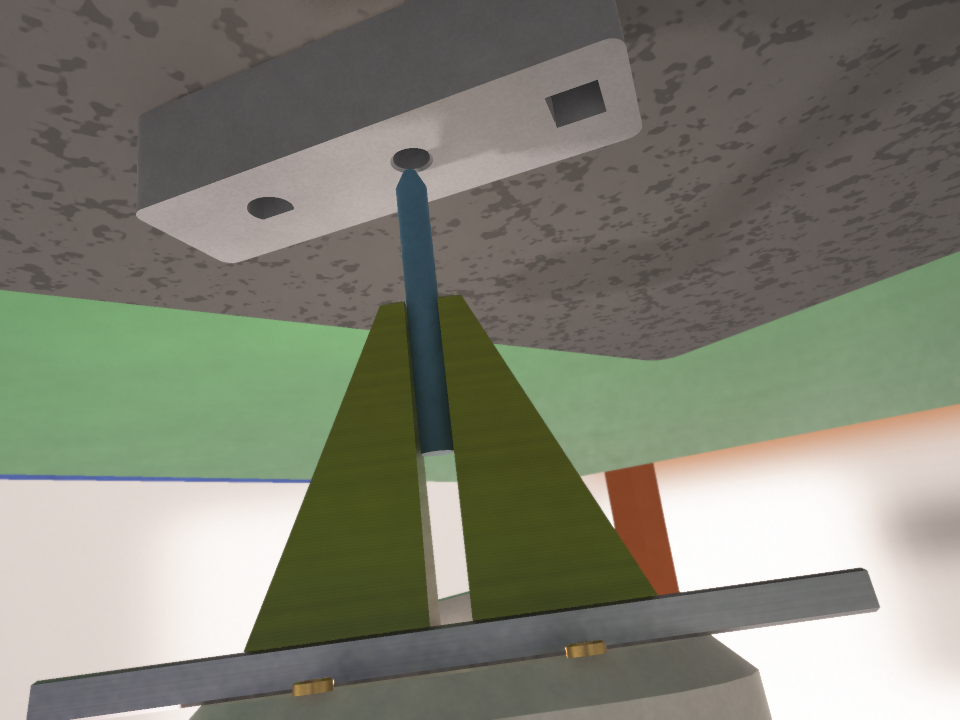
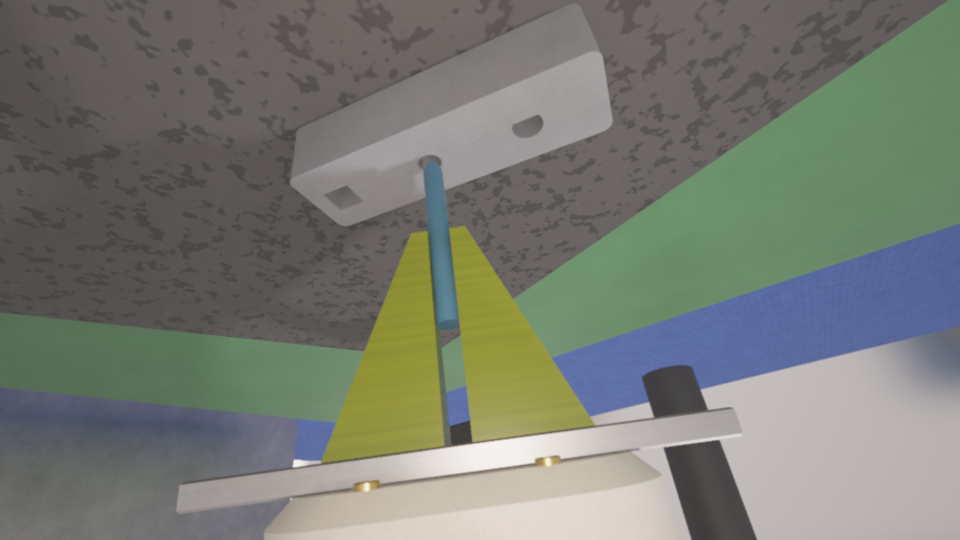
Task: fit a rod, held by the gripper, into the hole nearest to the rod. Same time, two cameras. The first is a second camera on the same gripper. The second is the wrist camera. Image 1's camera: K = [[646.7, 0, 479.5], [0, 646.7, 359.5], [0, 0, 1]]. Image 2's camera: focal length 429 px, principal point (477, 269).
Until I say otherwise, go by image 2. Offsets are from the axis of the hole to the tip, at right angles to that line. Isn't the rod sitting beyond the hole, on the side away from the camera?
No
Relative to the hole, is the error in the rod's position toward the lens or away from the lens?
Toward the lens
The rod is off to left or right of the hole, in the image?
Right
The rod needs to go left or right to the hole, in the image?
Left
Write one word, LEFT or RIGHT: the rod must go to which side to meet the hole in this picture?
LEFT
